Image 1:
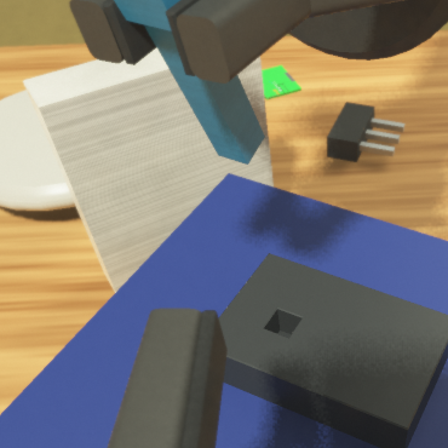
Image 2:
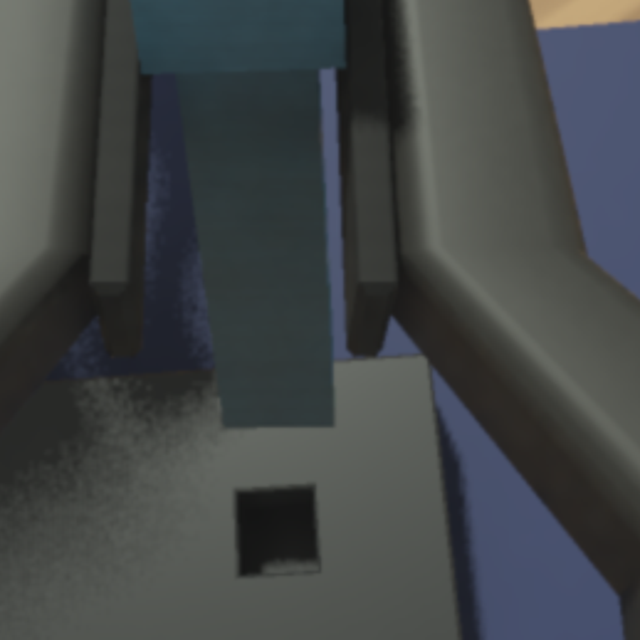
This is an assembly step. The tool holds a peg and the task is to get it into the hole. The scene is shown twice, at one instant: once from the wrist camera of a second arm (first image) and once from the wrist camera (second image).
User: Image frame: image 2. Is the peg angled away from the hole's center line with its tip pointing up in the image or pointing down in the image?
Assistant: down
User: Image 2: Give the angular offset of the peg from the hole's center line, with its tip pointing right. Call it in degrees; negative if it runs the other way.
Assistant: -2
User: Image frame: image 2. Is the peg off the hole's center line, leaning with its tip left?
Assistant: yes
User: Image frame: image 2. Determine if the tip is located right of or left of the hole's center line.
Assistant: right
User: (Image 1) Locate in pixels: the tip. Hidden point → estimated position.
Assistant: [242, 147]
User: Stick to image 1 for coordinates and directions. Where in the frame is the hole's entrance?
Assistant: [282, 322]
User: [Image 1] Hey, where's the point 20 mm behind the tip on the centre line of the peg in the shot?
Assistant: [206, 76]
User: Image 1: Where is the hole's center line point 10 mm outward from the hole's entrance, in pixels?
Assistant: [280, 298]
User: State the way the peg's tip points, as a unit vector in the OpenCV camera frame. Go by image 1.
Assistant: [0.18, 0.38, 0.91]
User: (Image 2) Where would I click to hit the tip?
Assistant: [280, 383]
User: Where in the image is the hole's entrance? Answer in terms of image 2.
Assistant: [276, 530]
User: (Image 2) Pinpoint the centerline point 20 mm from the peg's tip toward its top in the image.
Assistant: [262, 193]
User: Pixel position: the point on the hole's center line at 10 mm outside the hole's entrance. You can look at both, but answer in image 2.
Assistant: [267, 512]
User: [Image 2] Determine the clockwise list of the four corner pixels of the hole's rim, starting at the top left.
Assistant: [236, 491], [312, 486], [318, 570], [239, 575]
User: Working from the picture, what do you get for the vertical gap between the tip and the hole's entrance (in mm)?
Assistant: 55.9
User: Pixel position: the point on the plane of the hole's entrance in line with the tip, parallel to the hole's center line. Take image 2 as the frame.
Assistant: [324, 521]
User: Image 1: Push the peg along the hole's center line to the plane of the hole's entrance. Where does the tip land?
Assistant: [266, 317]
